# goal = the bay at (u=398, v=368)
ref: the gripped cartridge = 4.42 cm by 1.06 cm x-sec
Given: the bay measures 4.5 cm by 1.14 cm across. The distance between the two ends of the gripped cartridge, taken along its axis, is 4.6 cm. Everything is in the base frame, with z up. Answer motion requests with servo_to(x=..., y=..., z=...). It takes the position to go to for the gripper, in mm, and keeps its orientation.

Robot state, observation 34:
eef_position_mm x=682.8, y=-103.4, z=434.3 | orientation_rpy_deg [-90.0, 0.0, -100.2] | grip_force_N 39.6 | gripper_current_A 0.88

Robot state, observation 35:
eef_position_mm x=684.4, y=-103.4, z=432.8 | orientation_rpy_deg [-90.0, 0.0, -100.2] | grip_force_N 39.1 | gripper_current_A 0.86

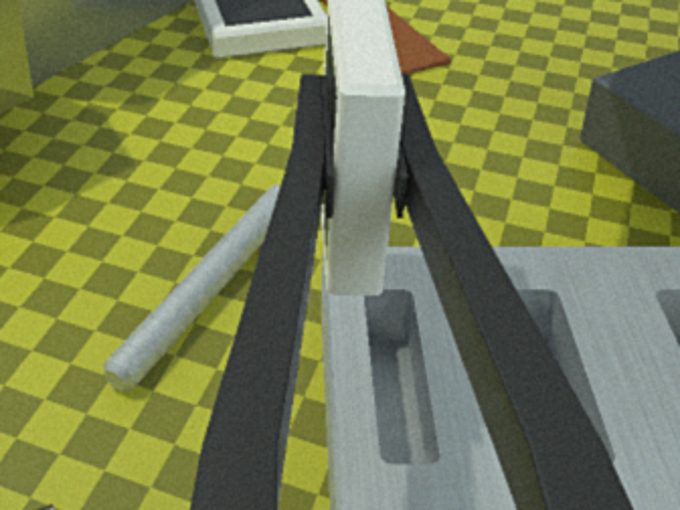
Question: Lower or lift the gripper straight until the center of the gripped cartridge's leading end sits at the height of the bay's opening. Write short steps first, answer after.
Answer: Now at x=684.4, y=-103.4, z=432.8
Move by x=0.0, y=0.0, z=-25.8
x: 684.4 + 0.0 = 684.4
y: -103.4 + 0.0 = -103.4
z: 432.8 - 25.8 = 407.0
So: servo_to(x=684.4, y=-103.4, z=407.0)
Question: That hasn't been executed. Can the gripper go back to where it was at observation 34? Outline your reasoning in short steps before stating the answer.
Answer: Now at x=684.4, y=-103.4, z=432.8
Move by x=-1.6, y=0.0, z=1.5
x: 684.4 - 1.6 = 682.8
y: -103.4 + 0.0 = -103.4
z: 432.8 + 1.5 = 434.3
So: servo_to(x=682.8, y=-103.4, z=434.3)
